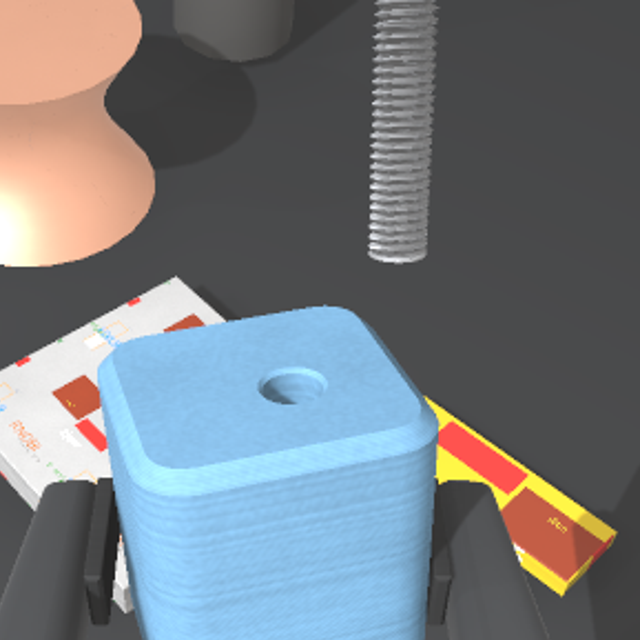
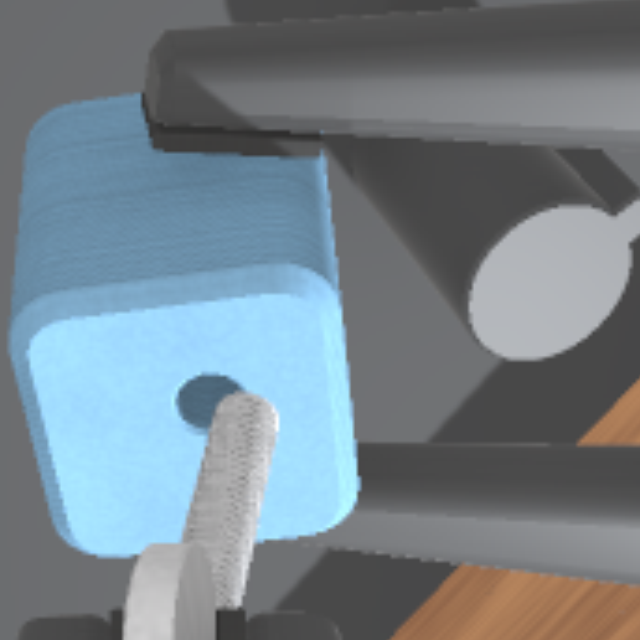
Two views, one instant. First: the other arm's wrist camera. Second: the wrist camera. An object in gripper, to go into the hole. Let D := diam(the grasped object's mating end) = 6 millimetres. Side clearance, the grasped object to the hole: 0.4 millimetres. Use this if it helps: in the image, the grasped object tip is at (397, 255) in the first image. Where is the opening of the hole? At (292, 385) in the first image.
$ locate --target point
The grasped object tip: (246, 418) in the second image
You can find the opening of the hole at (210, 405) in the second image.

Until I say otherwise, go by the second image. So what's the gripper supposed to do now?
Swing the object's rear end 9.8° right and 3.0° away from the camera, pivoting on its leading end. Move the object 3 mm left and 10 mm away from the camera. Then push it straight in.
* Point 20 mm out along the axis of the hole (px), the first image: (287, 212)
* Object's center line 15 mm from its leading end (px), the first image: (403, 96)
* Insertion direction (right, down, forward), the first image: [0.04, 0.78, 0.63]
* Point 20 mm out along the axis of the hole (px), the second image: (214, 542)
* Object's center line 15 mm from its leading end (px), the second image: (221, 524)
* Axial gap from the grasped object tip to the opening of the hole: 16 mm
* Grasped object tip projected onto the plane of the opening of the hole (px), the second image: (241, 314)
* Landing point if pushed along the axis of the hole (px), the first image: (392, 388)
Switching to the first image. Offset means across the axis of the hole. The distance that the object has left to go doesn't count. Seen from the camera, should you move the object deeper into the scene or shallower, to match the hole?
Deeper
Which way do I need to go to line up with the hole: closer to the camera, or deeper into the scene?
Deeper into the scene.
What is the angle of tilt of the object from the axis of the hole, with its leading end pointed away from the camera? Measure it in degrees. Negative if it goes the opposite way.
-10.2
